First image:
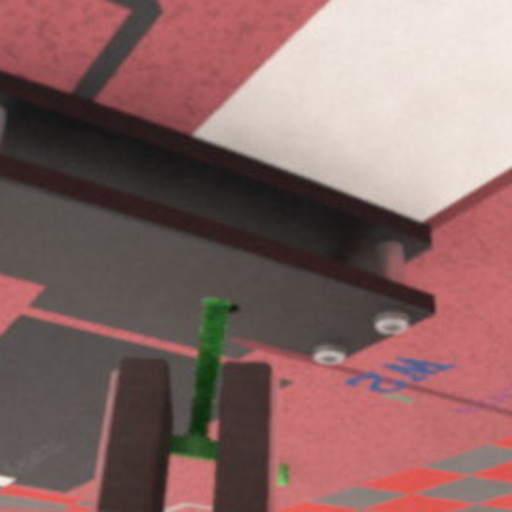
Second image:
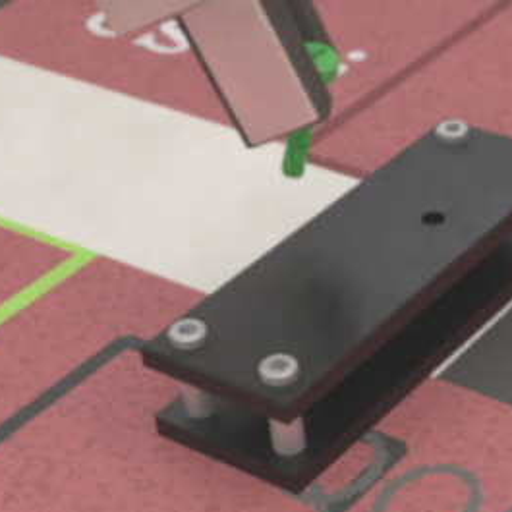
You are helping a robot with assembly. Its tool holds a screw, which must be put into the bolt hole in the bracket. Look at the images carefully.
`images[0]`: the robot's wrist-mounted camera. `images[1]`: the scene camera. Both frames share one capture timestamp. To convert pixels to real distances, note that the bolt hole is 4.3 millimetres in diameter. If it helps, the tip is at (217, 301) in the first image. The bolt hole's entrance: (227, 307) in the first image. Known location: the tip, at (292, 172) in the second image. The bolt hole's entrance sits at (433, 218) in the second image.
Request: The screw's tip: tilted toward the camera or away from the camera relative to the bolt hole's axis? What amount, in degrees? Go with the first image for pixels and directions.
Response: toward, 16.4°
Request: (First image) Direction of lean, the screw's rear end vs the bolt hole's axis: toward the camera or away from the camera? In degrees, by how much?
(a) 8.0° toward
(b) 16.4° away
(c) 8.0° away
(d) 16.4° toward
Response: b
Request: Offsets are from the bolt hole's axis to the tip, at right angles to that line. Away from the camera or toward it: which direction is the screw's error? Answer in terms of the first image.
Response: Toward the camera.
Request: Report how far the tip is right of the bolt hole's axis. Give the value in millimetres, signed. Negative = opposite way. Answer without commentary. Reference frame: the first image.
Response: -1.6
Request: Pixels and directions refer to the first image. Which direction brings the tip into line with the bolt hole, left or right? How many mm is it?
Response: right, 1.6 mm
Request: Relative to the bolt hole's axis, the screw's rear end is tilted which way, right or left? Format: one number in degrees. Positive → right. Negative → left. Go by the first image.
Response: -5.3
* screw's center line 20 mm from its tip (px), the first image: (197, 439)
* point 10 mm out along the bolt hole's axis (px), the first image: (224, 362)
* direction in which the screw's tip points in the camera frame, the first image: [0.14, -0.99, 0.09]
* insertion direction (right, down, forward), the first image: [0.04, -0.93, 0.37]
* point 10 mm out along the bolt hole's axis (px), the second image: (430, 165)
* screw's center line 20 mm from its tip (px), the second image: (313, 70)
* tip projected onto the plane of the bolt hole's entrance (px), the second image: (297, 221)
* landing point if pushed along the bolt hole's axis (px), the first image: (220, 242)
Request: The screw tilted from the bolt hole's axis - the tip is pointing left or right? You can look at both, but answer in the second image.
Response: left
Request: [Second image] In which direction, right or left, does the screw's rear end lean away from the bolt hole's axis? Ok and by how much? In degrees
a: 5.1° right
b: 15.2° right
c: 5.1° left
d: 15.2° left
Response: b
